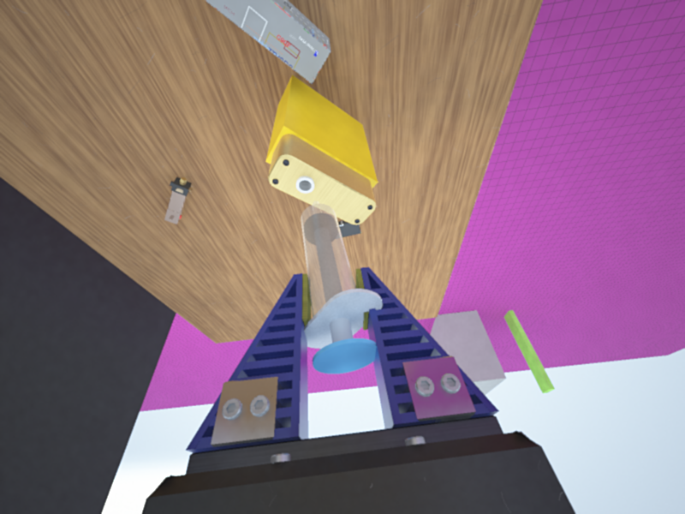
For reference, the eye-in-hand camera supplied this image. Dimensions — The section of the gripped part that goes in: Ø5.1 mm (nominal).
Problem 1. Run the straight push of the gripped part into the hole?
Not yet. Swing the gripped part's rear end 6° to the left and 5° away from the viewer, pivoting on its tip. Move the gripped part 6.9 mm to the left and 1.3 mm toward the viewer. Then guide it straight in.

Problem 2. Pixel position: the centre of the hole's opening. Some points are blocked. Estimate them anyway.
(305, 185)

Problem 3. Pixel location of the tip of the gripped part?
(315, 203)

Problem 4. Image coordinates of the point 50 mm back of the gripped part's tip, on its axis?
(326, 259)

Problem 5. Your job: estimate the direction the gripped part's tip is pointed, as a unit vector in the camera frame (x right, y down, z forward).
[-0.18, -0.70, 0.69]

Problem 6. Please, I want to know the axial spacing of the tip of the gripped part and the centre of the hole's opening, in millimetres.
16.7 mm

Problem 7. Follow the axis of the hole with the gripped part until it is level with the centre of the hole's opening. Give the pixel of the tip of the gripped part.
(315, 187)

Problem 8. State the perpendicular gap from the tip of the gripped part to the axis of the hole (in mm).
7.0 mm
